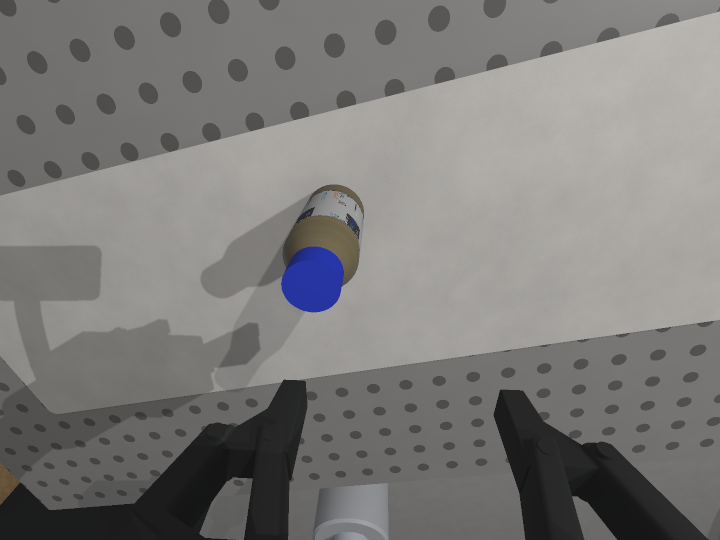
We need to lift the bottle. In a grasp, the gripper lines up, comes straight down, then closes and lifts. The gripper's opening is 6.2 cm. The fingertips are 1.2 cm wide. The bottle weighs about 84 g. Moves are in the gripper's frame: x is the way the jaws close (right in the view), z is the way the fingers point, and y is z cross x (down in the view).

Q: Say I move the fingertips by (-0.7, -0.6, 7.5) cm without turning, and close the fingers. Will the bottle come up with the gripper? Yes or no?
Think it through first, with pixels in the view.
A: Open fingertips: (318, 269) and (442, 273)
Their height above the table: 8.6 cm
Way in: a finger hits the bottle at (312, 275).
Answer: No

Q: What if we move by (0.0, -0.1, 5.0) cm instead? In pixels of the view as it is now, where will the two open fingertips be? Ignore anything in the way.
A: (326, 307) and (465, 312)

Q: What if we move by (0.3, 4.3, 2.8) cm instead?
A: (329, 415) and (467, 421)

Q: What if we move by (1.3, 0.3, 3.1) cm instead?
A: (352, 342) and (507, 348)

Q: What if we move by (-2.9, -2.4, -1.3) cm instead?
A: (188, 361) and (417, 371)
